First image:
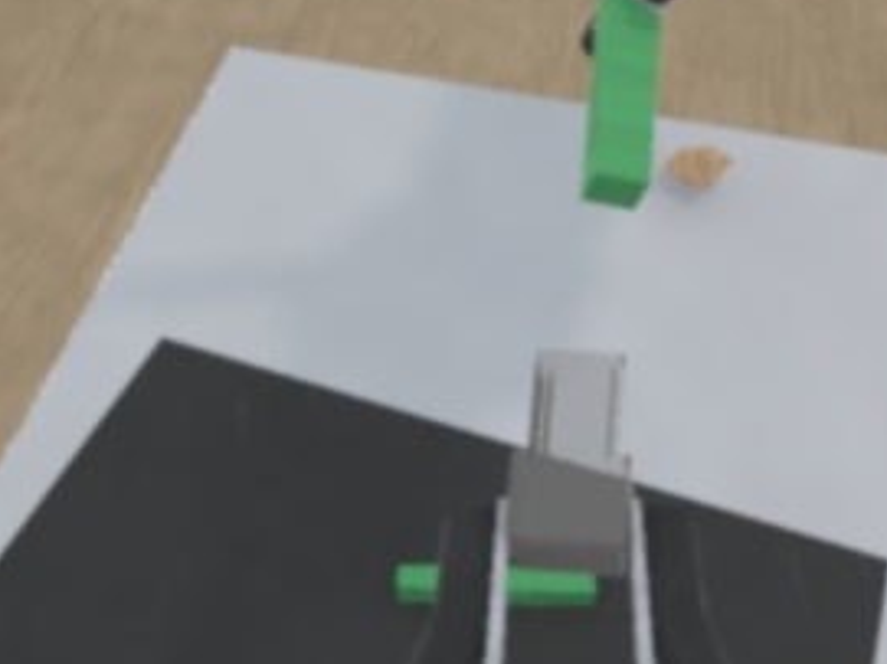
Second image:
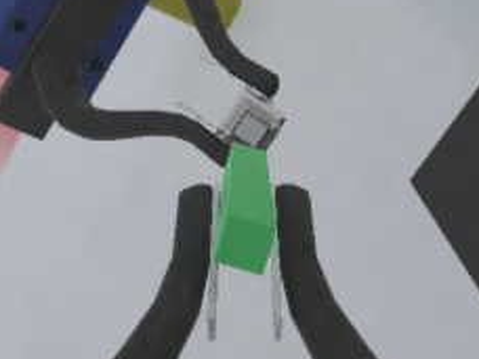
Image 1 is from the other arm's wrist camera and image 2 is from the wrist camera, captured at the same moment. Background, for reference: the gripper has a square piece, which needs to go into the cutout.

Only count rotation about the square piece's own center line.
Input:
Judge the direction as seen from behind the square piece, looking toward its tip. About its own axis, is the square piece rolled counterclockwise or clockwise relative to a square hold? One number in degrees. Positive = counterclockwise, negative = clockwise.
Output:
-17

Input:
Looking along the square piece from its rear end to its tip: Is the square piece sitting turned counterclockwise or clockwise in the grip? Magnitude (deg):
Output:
clockwise, 17 deg

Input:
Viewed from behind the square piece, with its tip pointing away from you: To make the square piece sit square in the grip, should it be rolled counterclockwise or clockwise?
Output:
counterclockwise
